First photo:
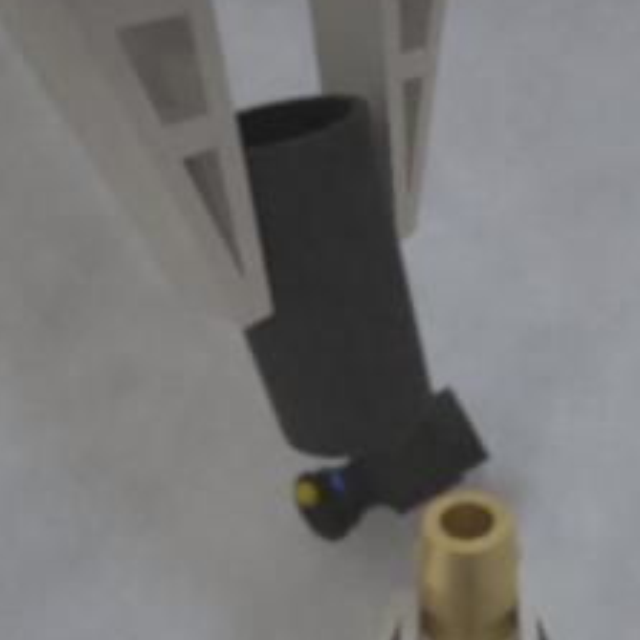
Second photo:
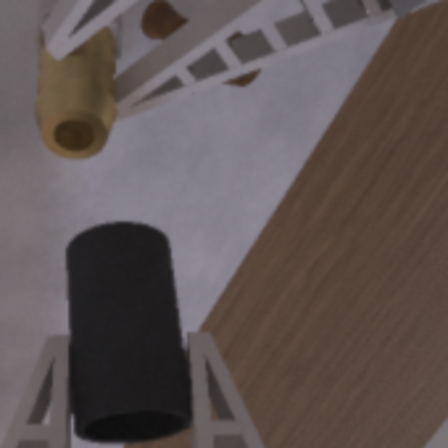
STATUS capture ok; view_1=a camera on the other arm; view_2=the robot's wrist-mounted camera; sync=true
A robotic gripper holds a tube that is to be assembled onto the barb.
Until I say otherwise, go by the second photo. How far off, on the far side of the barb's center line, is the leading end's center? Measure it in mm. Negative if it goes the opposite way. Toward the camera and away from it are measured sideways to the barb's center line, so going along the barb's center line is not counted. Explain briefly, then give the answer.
The second photo: leading end at (118, 249), barb at (74, 135)
The first photo: leading end at (358, 412), barb at (467, 520)
Let g be the gap along the axis, d the offset away from the second photo's camera, and s the offset to the right in the second photo
s ≈ 8.6 mm
In the second photo it looks 20.9 mm out along the axis: 0.67 g + 0.74 d - 0.03 s = 20.9
In the first photo it looks -13.8 mm across the axis (right is positive): -0.79 d - 0.62 s = -13.8
Solving: g = 19.7 mm, d = 10.7 mm
=> 10.7
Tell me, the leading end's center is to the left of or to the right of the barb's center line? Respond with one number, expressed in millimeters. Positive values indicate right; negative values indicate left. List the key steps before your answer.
Leading end at (118, 249), barb at (74, 135)
Gap along the axis ≈ 19.7 mm
Pushed straight on, it lands at (117, 175)
Its miss has a component of 42.8 px right
Scale that way ≈ 4.96 px/mm
Offset = 42.8 / 4.96 = 8.6 mm
=> 8.6
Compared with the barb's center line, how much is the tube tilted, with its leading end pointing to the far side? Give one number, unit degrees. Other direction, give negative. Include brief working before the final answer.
If it were straight, the tube would be seen about 52° from end-on
It's seen about 59° from end-on
Its rear end leans 59 - 52 = 7° to the far side, so its leading end points to the near side
=> -7
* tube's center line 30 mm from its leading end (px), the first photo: (285, 172)
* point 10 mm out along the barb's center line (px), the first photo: (466, 468)
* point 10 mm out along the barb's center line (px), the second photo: (73, 172)
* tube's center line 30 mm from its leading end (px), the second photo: (131, 400)
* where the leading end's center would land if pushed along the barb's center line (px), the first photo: (373, 523)
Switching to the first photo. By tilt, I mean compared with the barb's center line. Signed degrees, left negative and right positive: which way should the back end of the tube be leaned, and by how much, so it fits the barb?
+8°
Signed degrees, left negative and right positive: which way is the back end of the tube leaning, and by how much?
-8°
